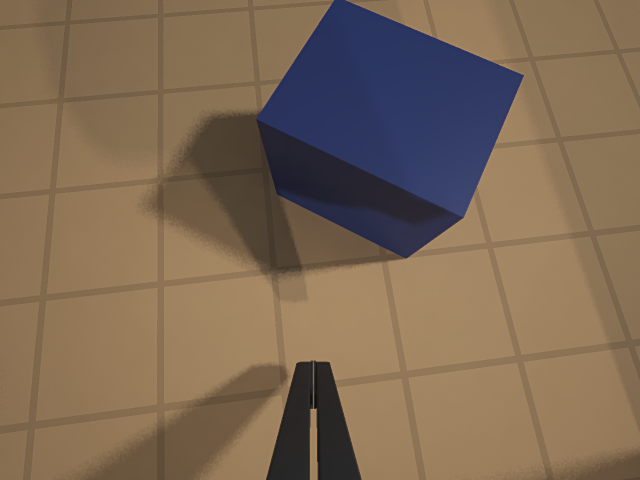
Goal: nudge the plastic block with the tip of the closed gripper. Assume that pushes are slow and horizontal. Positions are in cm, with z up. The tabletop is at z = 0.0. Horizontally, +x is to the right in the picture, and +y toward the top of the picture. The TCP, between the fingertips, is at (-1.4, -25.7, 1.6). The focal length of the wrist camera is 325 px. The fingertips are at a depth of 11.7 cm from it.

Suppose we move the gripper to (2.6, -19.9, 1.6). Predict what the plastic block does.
It slides, and turns counterclockwise by about 20° (seen from above).

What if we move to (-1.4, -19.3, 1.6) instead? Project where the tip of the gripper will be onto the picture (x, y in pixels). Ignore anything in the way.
(314, 198)

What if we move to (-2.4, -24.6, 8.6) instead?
(250, 346)

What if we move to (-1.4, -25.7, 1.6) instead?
(312, 367)
